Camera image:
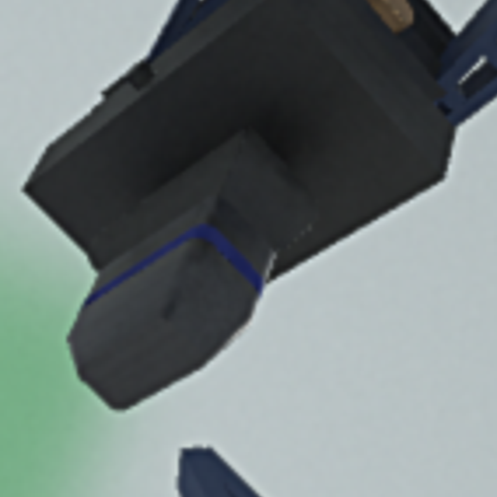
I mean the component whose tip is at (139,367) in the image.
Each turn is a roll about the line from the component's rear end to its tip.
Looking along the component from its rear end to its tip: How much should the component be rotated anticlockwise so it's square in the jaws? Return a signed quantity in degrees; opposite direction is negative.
-11
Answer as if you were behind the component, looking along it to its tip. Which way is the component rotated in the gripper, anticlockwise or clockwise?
anticlockwise
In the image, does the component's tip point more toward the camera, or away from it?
toward
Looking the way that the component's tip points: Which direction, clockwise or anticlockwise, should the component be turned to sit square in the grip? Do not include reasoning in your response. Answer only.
clockwise
